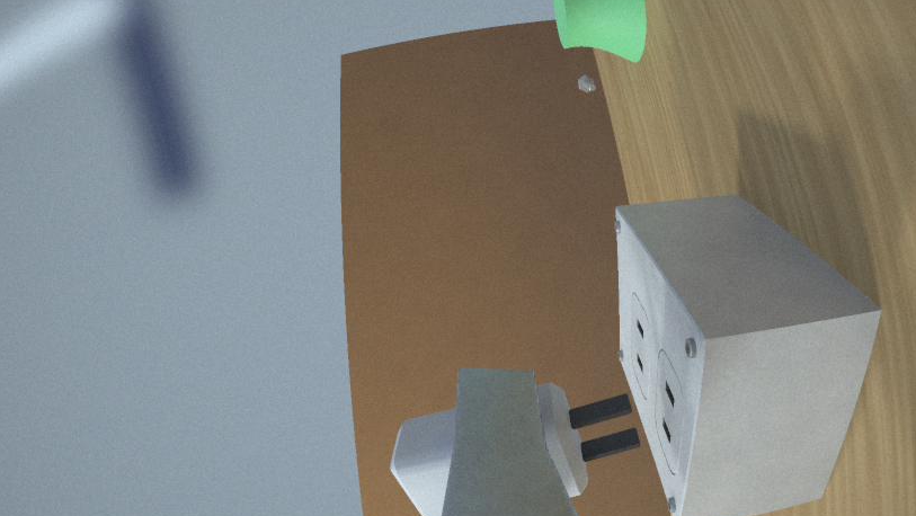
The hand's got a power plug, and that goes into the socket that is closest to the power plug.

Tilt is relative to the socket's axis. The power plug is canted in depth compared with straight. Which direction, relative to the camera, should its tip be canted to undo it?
Away from the camera
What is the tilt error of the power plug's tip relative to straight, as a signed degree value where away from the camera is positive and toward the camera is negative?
-9°
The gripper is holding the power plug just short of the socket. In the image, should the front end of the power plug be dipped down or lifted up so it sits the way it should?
down
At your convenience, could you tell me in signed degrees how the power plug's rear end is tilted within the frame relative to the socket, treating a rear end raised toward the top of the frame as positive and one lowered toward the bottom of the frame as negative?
-8°
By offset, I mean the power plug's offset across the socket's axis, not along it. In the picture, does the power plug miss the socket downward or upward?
It misses downward in the picture.
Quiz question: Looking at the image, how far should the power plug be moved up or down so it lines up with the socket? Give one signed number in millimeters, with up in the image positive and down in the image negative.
+0.6 mm
